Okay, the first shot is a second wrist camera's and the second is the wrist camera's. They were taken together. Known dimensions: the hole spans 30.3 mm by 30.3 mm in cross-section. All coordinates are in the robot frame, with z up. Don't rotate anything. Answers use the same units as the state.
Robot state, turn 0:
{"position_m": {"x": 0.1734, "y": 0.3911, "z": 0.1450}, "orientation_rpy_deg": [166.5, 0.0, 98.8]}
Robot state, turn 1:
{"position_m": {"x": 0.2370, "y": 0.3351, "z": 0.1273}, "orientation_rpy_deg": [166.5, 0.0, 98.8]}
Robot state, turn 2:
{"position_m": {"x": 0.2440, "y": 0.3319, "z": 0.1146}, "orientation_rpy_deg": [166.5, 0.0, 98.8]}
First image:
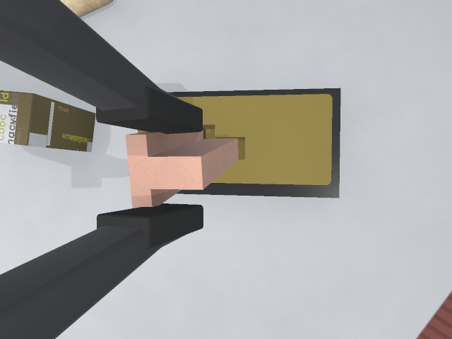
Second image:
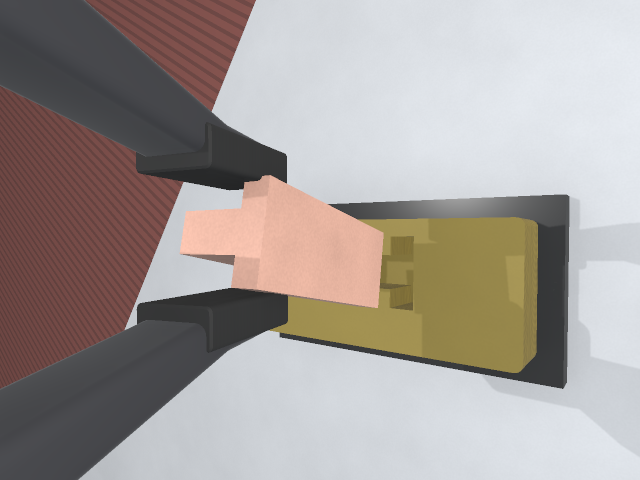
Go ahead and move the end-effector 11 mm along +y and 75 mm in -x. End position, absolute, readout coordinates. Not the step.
{"x": 0.1690, "y": 0.3429, "z": 0.1146}
